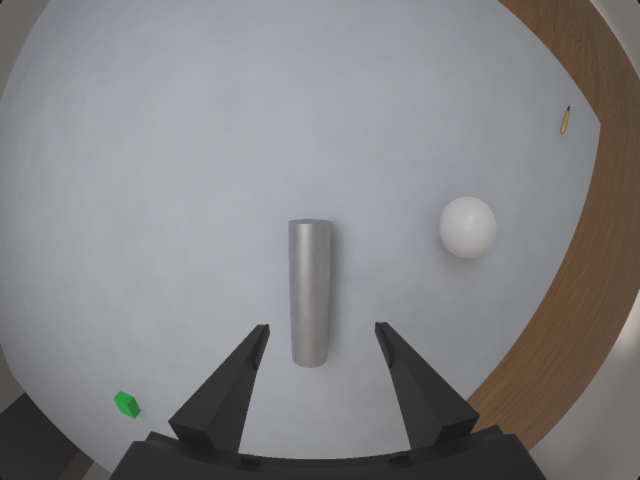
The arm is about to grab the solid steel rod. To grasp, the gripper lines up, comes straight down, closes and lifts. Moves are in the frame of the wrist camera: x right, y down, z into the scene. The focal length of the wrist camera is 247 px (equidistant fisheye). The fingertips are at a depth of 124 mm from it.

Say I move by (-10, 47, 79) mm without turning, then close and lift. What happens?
It swings in the fingers, since they grip too far from its center of mass.
